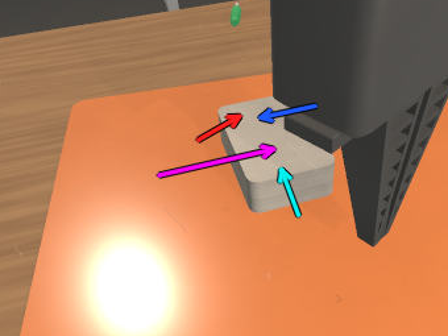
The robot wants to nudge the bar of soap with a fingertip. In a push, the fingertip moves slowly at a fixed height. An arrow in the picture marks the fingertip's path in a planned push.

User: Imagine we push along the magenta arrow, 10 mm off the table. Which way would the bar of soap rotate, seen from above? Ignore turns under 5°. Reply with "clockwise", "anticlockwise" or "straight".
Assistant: straight
